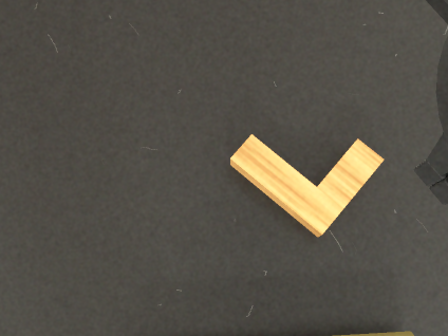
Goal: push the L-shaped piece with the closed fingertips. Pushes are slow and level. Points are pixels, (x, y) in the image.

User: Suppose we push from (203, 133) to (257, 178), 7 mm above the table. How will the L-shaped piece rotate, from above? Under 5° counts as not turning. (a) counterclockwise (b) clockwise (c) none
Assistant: a
